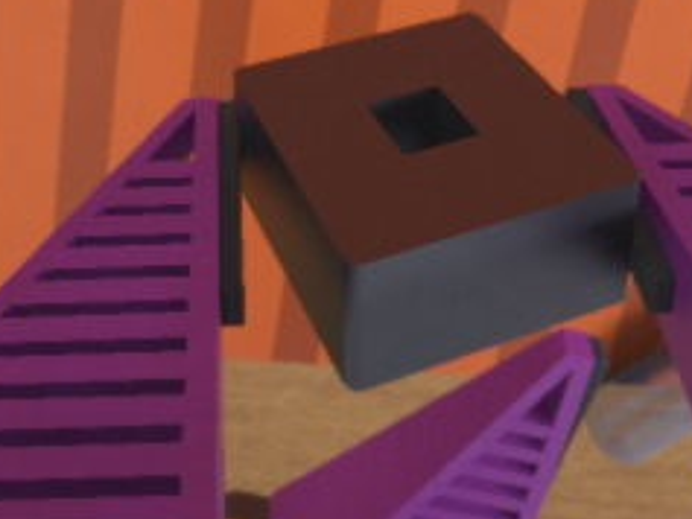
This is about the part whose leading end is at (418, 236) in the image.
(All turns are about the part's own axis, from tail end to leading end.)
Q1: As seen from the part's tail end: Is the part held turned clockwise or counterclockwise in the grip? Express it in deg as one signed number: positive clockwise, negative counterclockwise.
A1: -19

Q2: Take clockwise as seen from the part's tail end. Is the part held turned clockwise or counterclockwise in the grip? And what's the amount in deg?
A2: Counterclockwise, 19 degrees
